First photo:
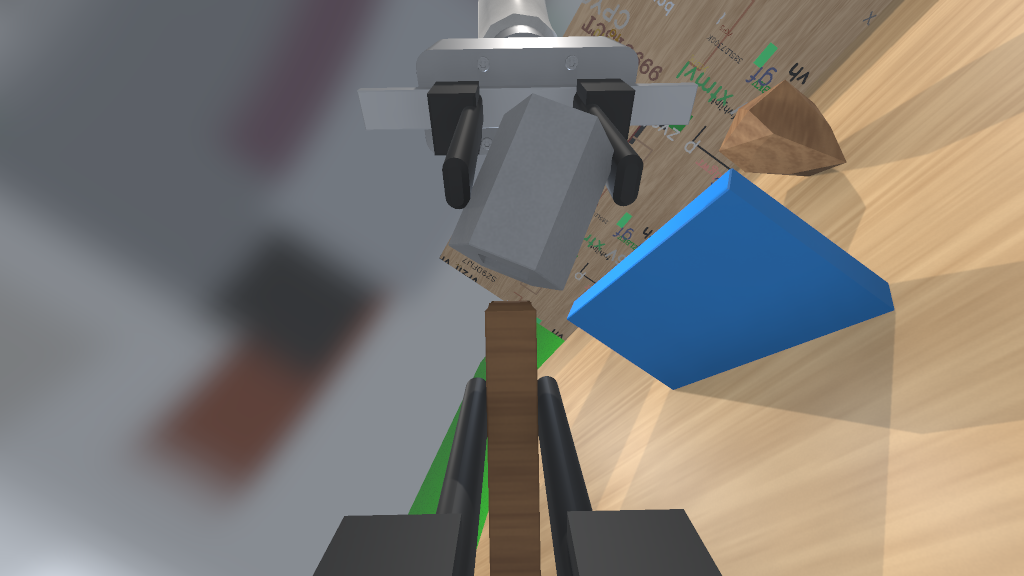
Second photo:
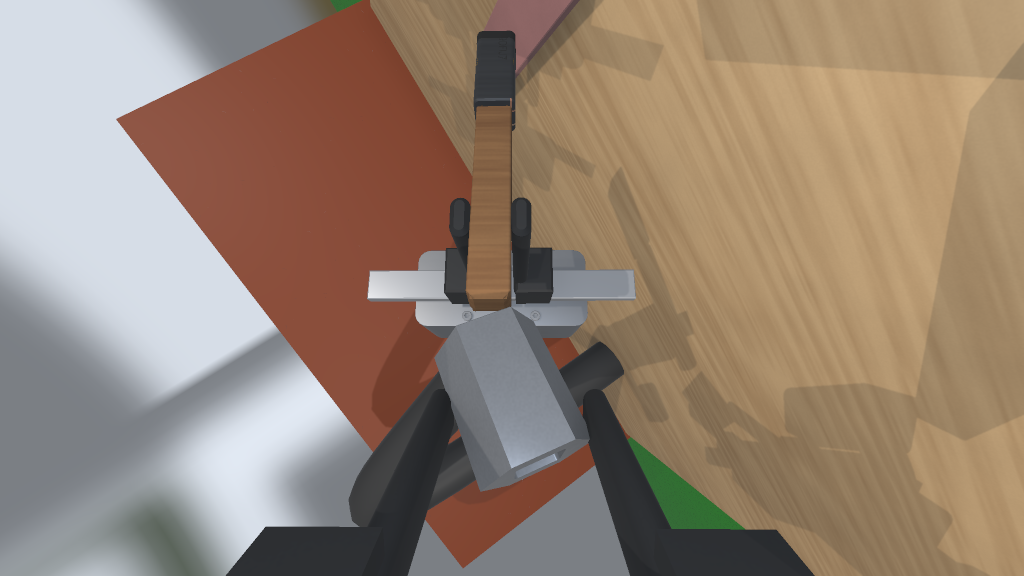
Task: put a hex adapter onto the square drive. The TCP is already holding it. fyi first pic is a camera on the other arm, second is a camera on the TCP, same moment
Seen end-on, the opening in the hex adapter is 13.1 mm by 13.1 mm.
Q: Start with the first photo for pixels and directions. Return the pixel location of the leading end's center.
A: (504, 268)
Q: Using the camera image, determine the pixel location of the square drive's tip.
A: (510, 301)
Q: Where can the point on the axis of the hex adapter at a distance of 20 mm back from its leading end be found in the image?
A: (534, 195)
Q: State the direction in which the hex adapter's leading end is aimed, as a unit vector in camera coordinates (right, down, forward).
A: [-0.38, 0.92, -0.09]
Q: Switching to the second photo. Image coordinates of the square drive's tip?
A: (489, 305)
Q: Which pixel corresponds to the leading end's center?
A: (485, 338)
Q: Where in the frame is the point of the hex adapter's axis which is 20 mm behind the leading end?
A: (511, 400)
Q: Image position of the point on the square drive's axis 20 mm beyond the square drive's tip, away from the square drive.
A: (487, 373)
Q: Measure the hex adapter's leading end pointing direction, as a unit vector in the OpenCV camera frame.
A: [-0.39, -0.78, 0.49]
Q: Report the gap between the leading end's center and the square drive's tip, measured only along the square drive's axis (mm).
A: 8.6 mm
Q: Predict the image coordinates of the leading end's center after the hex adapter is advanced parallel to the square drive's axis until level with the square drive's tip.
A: (486, 311)
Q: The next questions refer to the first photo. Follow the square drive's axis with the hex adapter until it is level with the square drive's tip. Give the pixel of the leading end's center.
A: (505, 302)
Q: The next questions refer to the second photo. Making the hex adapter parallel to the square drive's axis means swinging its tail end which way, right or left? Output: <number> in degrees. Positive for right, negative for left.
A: -23
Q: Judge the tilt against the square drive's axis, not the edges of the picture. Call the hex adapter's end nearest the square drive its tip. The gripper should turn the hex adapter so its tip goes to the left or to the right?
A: So the tip goes to the right.
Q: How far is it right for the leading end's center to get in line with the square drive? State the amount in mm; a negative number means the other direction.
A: 0.9
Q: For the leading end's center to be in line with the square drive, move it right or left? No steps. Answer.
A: Right
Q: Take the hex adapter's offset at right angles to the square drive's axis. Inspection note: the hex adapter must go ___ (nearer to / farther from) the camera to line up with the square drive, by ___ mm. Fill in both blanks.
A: Nearer to, 4.6 mm
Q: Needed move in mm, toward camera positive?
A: 4.6 mm
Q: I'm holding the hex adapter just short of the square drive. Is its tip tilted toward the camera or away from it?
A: Away from the camera.
